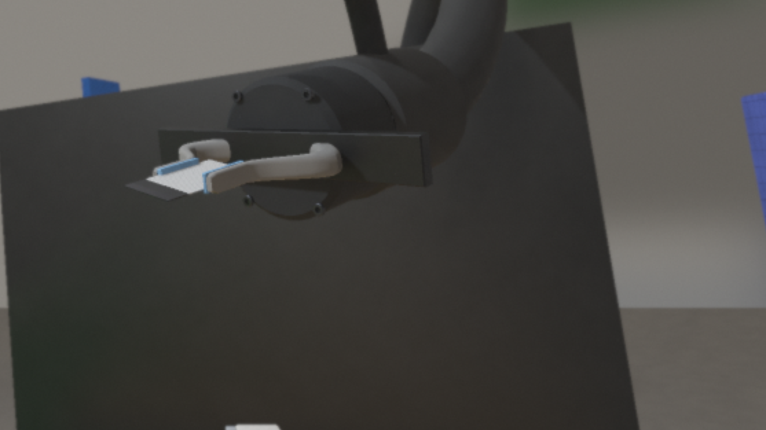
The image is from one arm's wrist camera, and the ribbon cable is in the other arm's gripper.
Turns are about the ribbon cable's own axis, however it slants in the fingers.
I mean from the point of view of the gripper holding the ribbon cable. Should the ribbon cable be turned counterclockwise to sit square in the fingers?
No

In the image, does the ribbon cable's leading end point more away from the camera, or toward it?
Toward
